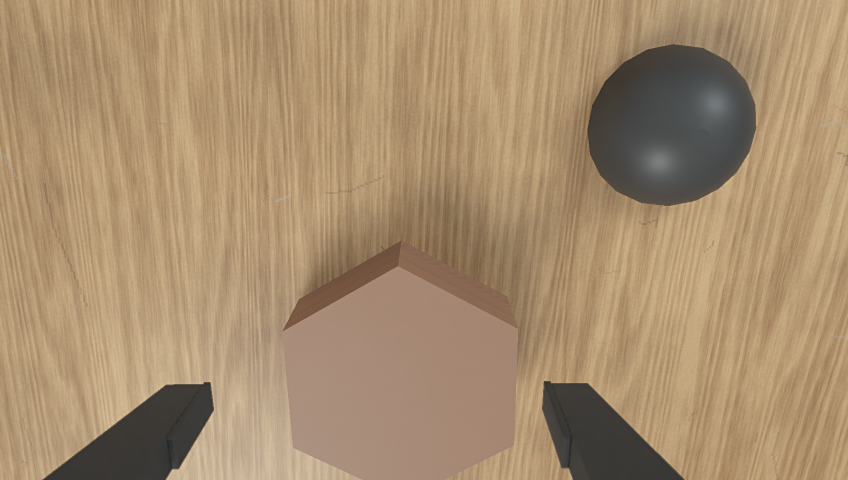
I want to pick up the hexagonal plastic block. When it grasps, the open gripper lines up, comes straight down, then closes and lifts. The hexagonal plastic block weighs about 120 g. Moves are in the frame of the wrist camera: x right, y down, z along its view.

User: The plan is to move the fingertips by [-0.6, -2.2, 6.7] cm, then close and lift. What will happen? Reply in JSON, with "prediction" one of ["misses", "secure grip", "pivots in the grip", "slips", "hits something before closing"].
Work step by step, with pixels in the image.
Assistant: Open fingertips: [269, 269] and [481, 268]
Their height above the table: 2.4 cm
Way in: clear.
The fingers overlap it by 0.3 cm from their tips.
They meet a corner or a slope.
That's too steep for friction to hold.
Answer: {"prediction": "slips"}

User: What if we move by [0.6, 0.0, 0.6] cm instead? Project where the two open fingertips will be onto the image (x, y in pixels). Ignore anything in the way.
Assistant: [249, 388] and [562, 387]

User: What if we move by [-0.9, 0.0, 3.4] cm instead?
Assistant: [225, 361] and [482, 360]

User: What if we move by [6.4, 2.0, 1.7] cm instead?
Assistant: [513, 461] and [802, 460]
